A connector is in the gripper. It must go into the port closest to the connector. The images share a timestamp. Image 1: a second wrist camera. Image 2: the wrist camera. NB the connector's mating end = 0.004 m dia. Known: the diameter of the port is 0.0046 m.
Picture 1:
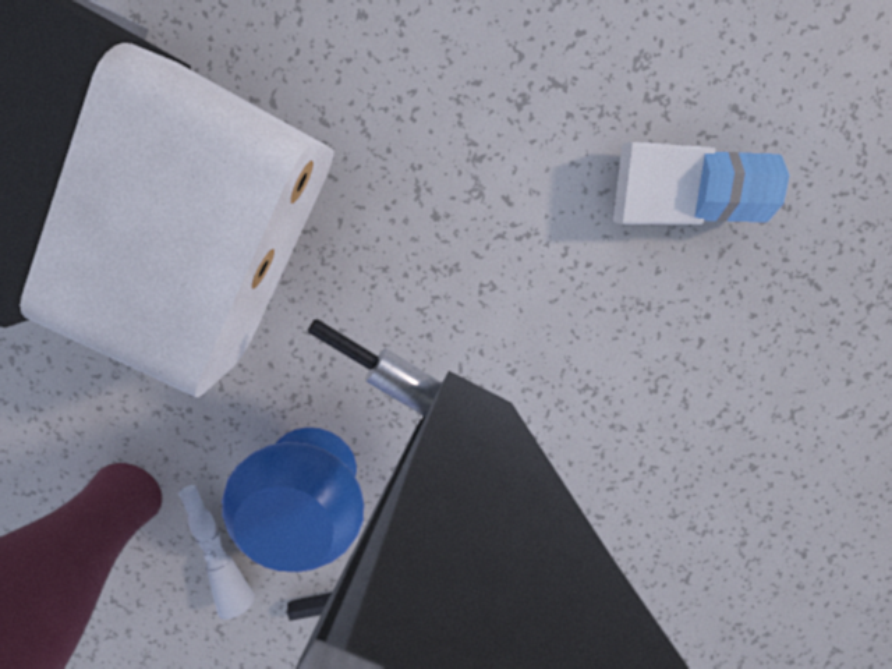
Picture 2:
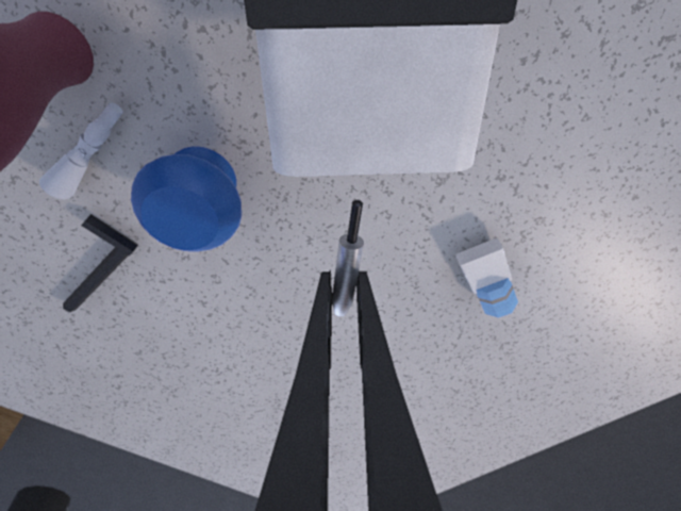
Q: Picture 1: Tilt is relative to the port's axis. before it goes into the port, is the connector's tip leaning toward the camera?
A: yes
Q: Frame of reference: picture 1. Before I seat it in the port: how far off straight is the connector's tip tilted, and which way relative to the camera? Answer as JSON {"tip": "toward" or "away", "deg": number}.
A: {"tip": "toward", "deg": 6.2}
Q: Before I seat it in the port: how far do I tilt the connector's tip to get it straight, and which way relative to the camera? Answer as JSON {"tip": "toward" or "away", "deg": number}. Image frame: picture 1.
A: {"tip": "away", "deg": 6.2}
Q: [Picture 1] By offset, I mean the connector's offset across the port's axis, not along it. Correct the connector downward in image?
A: No
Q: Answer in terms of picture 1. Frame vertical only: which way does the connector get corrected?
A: Toward the top
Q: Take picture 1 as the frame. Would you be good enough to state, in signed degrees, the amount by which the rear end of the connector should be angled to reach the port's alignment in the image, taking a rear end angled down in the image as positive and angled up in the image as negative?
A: -5.1°
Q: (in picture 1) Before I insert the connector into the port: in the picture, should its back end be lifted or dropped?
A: Lifted
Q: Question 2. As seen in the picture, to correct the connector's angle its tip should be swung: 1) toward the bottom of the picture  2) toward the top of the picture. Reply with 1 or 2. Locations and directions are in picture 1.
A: 1
